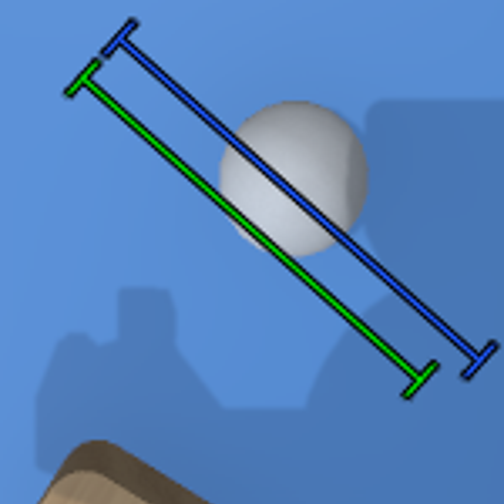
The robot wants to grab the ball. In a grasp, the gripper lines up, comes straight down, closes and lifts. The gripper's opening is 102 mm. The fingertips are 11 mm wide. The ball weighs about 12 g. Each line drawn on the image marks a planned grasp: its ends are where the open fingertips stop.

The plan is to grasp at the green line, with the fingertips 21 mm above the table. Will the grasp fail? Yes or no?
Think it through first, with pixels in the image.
Open fingertips: (82, 78) and (420, 380)
Way in: clear.
The fingers overlap it by 11 mm from their tips.
They meet a corner or a slope.
That's too steep for friction to hold.
Answer: Yes
